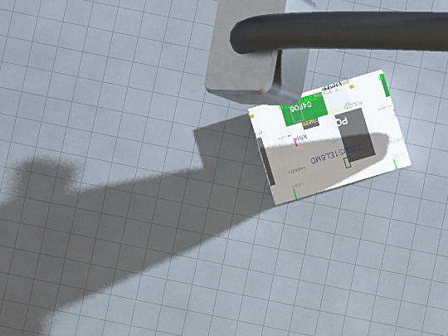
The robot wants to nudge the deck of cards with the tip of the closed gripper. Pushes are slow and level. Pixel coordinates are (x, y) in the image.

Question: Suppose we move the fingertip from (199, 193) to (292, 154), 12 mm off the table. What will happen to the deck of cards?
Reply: It slides along with almost no turn.
